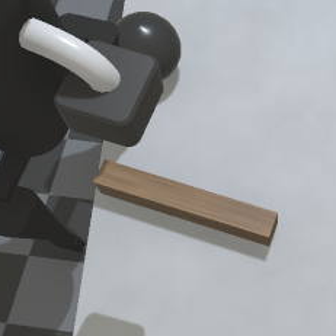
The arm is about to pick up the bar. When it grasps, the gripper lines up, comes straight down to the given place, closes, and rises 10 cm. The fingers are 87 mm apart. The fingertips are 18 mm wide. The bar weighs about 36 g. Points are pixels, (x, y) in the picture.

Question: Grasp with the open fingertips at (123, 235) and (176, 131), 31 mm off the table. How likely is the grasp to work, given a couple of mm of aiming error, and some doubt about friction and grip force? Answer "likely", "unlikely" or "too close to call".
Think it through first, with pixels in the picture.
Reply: Way in: clear.
Between the pads: nothing. They close 9 mm short of it.
Answer: unlikely
